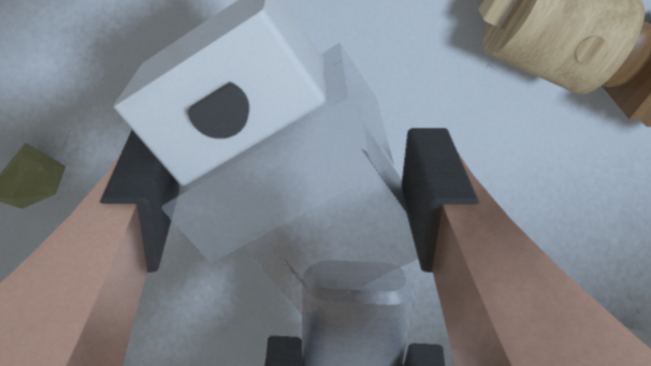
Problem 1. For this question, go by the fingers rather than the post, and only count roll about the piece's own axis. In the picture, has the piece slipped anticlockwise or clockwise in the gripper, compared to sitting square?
clockwise
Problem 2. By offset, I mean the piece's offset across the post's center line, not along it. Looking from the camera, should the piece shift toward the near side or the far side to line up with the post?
Far side
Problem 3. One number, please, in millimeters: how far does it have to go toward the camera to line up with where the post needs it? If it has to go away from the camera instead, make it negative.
-5 mm
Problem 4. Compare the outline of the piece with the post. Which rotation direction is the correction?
Clockwise
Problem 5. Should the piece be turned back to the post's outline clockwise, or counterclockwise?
clockwise
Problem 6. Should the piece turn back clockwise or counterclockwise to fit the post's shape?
clockwise
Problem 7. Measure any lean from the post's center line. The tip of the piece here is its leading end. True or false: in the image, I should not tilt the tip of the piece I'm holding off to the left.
False
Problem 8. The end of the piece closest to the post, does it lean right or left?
It leans right.
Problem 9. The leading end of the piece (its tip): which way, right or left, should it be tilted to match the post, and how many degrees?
Left, 34°
